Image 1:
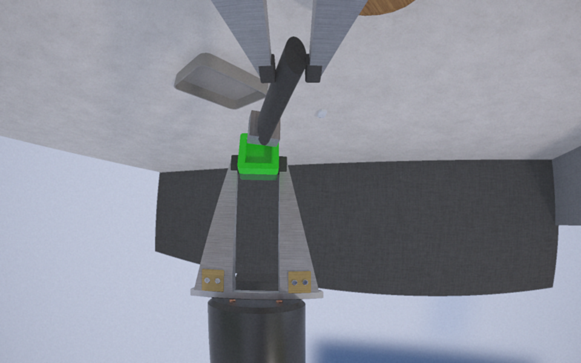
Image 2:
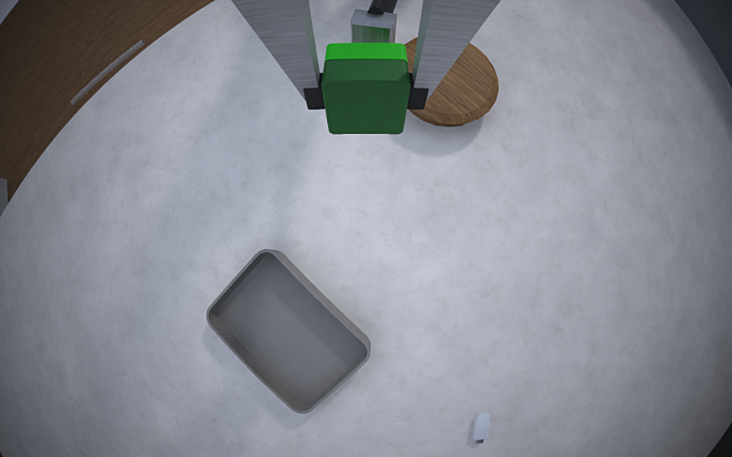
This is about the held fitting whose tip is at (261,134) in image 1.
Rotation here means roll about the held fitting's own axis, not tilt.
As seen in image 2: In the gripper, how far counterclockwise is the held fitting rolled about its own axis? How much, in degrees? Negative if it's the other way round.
0
